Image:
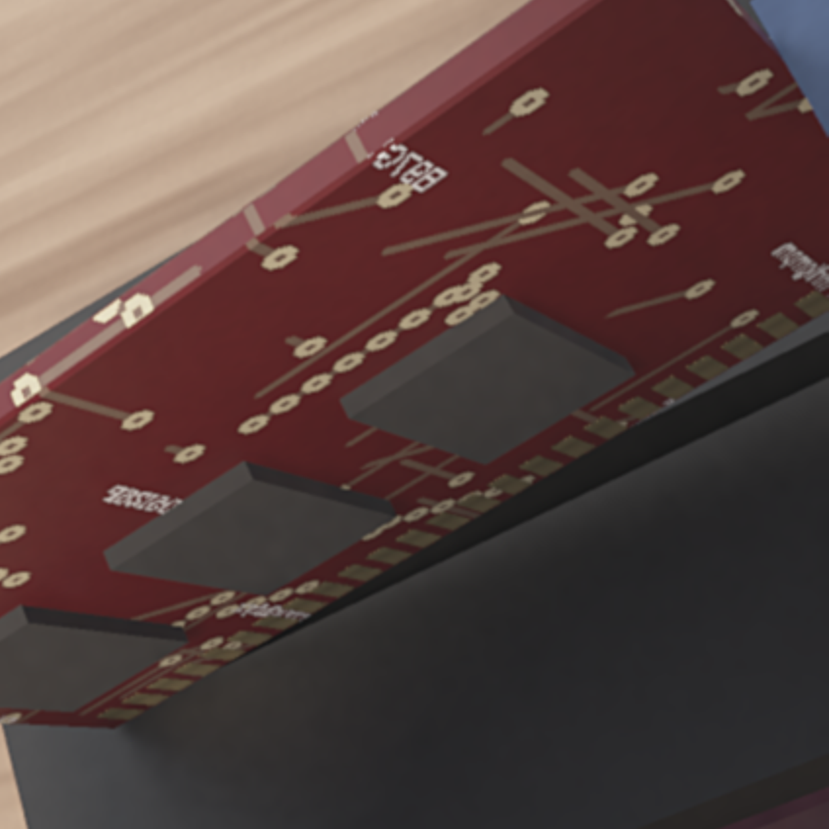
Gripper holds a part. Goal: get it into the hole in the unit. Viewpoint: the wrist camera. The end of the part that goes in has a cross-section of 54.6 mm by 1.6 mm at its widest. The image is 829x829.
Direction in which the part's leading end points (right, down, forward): [0.61, 0.18, 0.77]
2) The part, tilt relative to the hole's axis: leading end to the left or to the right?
Right
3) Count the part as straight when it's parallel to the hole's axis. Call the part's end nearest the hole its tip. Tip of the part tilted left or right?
Right
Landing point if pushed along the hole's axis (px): (494,512)
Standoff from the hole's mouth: 2.5 mm
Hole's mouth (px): (497,513)
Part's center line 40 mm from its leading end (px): (60,377)
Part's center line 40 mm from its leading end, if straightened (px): (94,249)
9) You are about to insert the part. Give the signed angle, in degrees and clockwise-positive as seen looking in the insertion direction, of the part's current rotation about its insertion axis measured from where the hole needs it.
-3°
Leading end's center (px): (478,501)
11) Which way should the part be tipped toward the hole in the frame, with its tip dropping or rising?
dropping
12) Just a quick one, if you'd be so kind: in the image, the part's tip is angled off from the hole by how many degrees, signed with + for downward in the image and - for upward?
-7°
